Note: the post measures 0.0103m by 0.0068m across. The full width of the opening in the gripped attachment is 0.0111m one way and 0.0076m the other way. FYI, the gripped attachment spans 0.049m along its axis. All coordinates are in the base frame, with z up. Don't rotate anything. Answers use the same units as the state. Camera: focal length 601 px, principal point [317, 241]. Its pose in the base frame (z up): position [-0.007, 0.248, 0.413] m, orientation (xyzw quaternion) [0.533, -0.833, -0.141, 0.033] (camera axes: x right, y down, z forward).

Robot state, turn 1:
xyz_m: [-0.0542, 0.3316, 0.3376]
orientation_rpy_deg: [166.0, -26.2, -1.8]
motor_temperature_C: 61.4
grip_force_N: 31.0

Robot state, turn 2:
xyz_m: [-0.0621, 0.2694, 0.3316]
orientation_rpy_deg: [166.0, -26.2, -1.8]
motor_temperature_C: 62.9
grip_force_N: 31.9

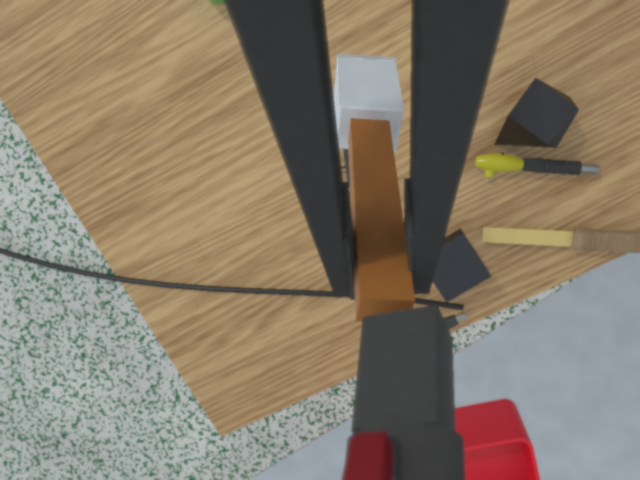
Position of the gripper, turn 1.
[-0.0542, 0.3316, 0.3376]

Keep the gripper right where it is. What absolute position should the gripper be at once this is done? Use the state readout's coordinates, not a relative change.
[-0.0621, 0.2694, 0.3316]
